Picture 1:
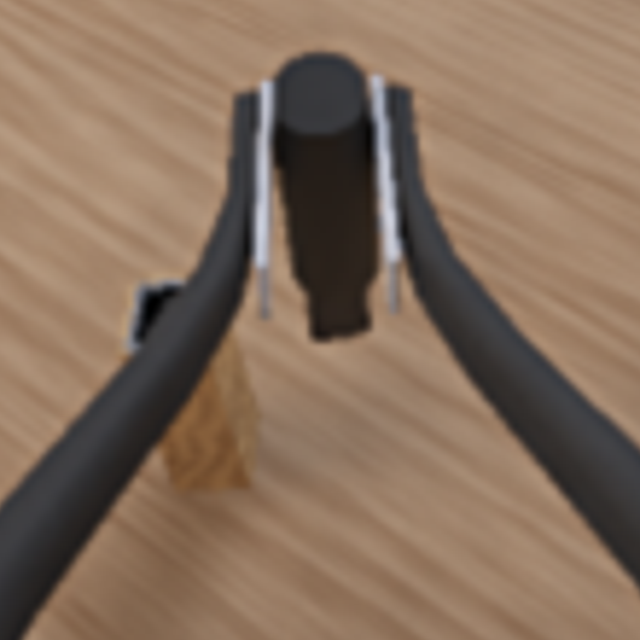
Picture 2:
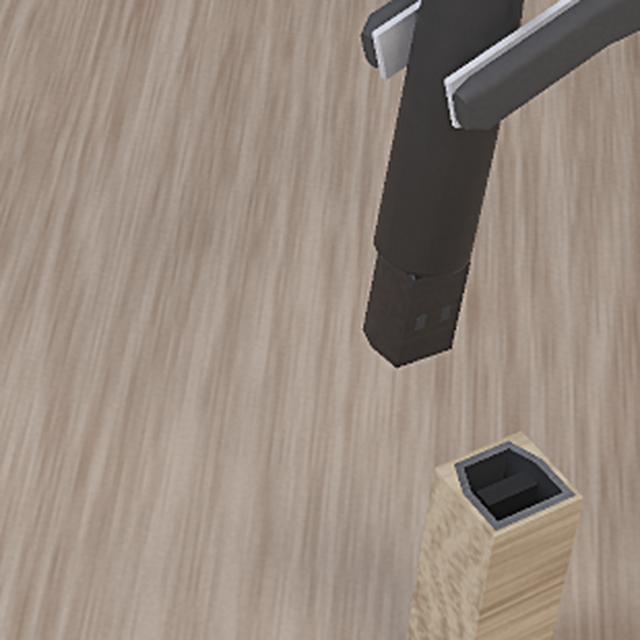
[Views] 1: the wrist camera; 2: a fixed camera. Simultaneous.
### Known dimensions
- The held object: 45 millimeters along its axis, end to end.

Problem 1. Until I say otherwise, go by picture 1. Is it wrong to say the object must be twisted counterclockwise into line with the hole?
Yes

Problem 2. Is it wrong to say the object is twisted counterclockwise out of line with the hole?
No

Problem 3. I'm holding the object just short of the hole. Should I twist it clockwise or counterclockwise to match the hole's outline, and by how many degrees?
Clockwise, 4.7 degrees.

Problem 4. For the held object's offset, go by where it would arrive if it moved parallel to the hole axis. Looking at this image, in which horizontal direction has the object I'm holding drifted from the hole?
To the right.

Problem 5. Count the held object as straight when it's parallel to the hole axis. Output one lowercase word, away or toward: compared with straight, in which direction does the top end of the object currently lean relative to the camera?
toward

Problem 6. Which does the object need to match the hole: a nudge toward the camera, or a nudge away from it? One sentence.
It needs a nudge away from the camera.

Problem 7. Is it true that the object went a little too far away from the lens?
No

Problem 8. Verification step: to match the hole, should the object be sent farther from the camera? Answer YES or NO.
YES

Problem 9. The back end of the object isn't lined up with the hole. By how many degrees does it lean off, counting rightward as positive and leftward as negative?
+2.1°

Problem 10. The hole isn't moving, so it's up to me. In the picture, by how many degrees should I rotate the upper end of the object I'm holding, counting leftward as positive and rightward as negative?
2.1°

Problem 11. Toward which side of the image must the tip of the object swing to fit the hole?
Right
